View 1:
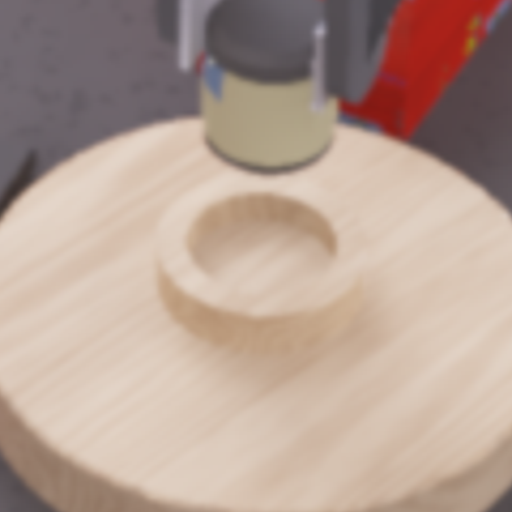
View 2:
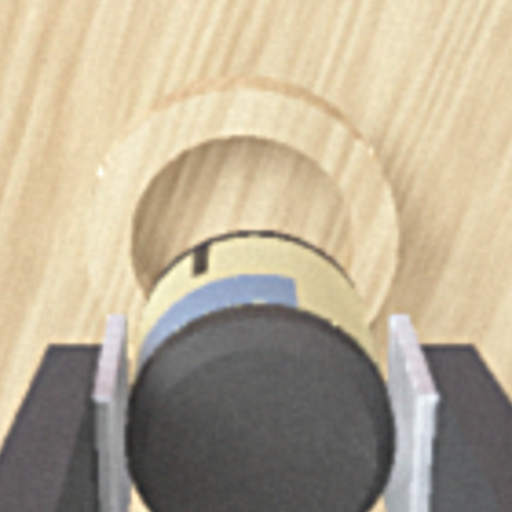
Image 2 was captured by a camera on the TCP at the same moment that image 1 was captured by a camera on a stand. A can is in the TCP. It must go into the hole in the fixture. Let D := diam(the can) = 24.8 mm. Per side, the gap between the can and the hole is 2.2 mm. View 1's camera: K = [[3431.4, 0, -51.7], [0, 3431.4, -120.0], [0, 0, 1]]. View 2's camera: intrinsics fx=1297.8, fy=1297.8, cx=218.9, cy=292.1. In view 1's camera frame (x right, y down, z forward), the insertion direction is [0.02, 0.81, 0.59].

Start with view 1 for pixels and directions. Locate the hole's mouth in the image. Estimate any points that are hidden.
x=261, y=242

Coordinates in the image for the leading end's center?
x=268, y=140

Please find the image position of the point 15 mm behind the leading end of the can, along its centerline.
x=270, y=78

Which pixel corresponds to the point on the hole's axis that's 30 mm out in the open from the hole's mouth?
x=266, y=123

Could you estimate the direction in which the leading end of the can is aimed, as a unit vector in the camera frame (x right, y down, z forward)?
[0.02, 0.81, 0.59]

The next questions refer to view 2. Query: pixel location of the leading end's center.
x=253, y=331

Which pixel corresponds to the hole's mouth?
x=241, y=245

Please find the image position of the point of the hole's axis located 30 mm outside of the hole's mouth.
x=245, y=332

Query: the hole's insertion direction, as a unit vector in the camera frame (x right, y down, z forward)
[0.00, -0.35, 0.94]

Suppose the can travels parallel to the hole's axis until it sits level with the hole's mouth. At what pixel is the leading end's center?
x=247, y=252

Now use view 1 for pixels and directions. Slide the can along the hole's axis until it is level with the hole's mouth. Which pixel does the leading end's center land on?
x=263, y=246

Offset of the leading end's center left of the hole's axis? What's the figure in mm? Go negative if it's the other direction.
-0.4

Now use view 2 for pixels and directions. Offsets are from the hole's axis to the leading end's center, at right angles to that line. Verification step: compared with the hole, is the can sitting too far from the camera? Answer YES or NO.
YES
